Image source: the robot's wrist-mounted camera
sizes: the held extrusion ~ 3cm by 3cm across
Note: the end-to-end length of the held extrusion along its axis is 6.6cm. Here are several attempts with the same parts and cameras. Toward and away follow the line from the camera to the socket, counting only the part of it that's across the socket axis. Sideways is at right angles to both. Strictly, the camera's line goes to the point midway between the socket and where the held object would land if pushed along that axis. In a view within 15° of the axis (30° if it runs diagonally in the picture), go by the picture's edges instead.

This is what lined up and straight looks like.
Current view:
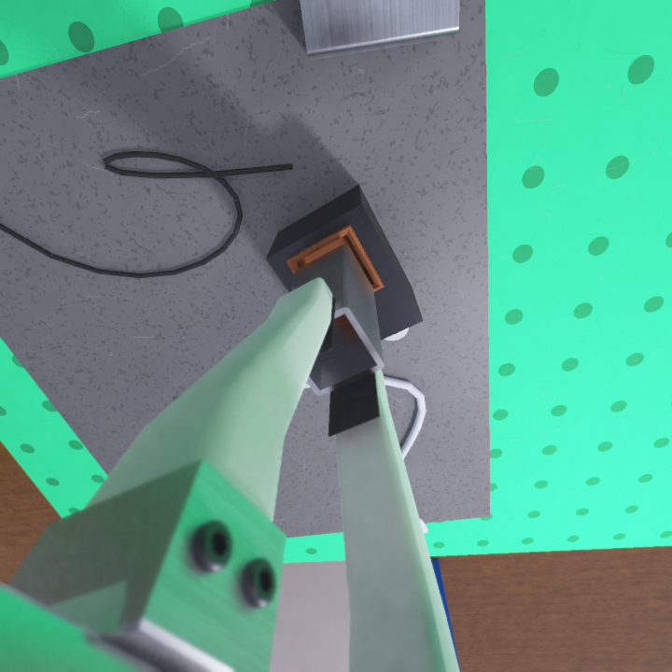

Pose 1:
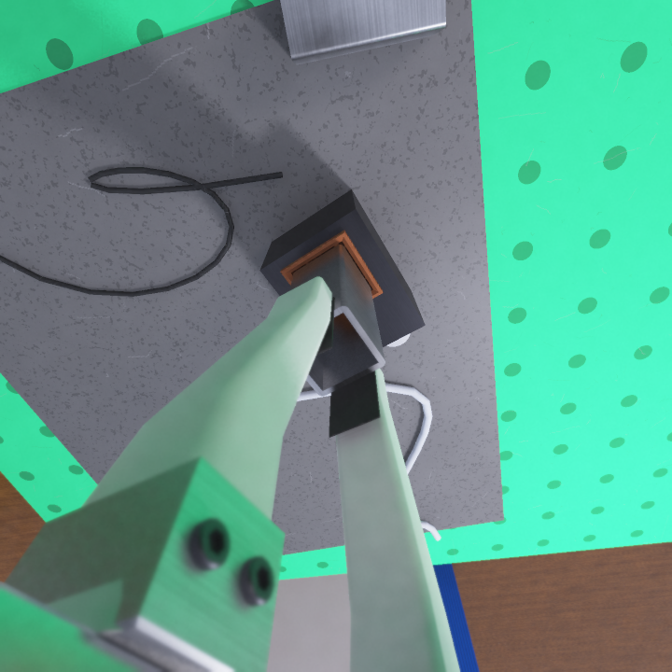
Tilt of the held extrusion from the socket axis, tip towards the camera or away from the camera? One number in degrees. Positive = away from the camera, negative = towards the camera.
0.0
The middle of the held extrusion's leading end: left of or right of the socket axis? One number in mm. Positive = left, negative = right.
0.2
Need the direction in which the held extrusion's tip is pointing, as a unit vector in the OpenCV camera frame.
[-0.01, -0.52, 0.86]
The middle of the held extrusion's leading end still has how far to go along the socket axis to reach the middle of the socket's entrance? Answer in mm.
0.2 mm

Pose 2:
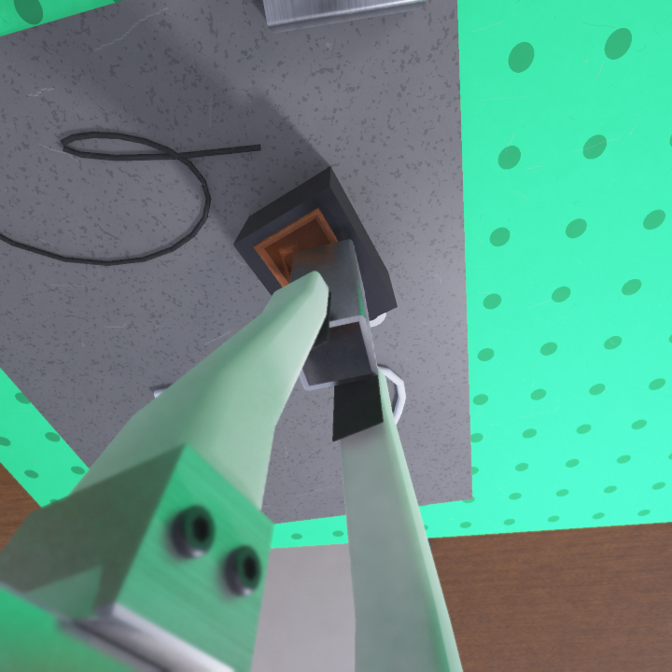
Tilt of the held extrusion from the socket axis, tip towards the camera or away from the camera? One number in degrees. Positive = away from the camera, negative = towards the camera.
-2.2
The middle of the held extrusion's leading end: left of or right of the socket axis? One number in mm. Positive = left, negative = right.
-12.6
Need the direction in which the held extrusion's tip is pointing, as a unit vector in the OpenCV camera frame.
[-0.03, -0.60, 0.80]
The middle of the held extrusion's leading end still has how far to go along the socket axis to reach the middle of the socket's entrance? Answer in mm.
6.8 mm

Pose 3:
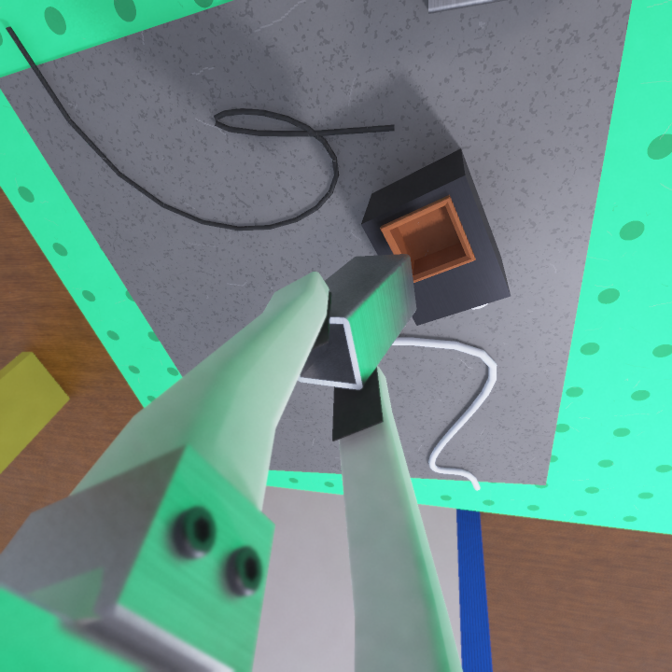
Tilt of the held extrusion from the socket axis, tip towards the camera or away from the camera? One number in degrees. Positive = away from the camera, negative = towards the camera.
6.8
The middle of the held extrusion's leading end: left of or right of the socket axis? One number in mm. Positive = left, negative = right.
19.5
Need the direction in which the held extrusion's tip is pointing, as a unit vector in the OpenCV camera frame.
[0.45, -0.48, 0.75]
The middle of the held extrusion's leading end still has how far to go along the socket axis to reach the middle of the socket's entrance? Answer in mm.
30.9 mm

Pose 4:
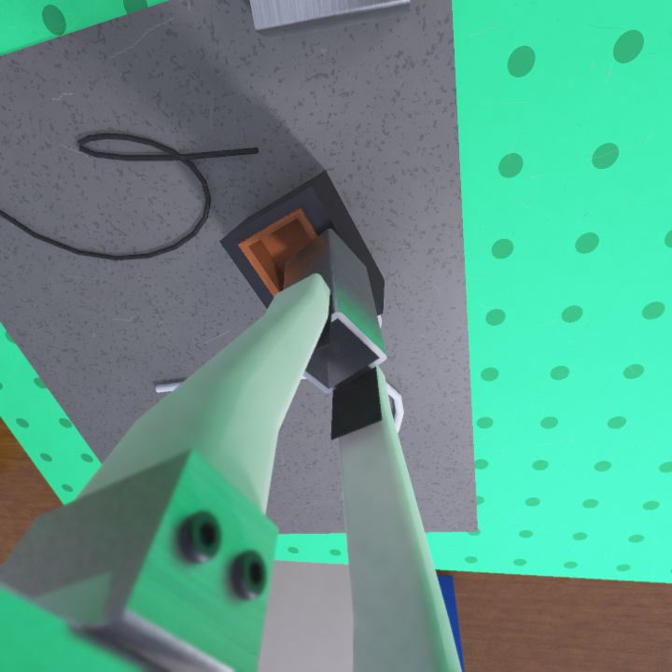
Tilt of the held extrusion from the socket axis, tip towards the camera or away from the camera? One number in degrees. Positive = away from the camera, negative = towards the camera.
-2.9
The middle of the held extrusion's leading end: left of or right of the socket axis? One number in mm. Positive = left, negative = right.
-18.5
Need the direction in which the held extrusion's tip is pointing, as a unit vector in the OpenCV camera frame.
[-0.06, -0.64, 0.77]
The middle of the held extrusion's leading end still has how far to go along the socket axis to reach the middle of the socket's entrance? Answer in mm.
4.7 mm

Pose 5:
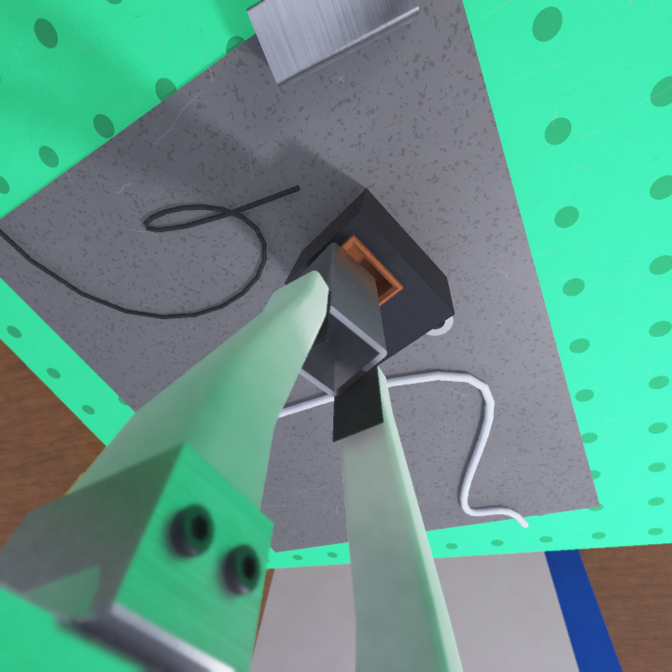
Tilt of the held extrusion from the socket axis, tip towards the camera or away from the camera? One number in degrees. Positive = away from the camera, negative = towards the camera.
3.7
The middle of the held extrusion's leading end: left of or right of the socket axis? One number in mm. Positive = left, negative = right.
8.8
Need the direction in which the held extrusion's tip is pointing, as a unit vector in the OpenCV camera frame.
[0.02, -0.53, 0.85]
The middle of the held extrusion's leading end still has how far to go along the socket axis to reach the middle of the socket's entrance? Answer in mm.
6.7 mm

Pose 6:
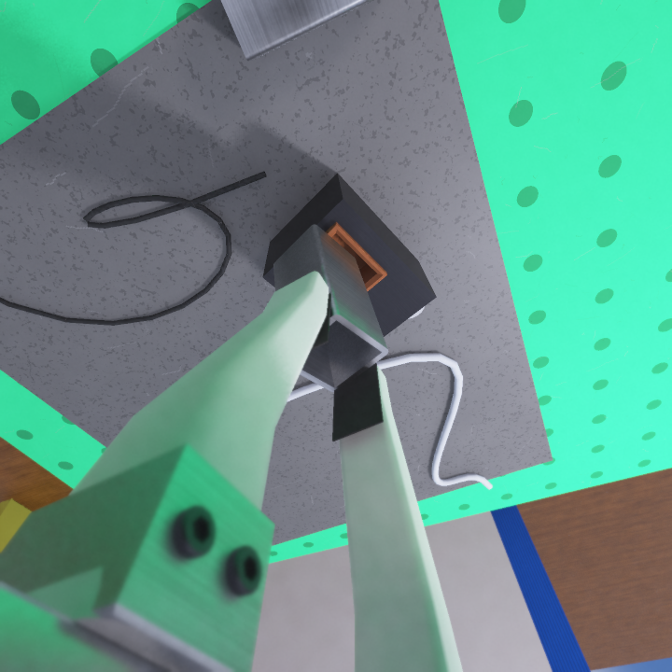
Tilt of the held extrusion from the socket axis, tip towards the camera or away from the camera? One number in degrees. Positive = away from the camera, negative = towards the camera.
-6.4
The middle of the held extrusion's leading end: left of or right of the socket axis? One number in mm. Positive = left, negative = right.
9.7
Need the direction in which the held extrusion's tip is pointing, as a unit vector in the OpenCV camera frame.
[-0.15, -0.67, 0.73]
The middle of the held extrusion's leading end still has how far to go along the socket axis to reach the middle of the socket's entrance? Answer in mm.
2.4 mm
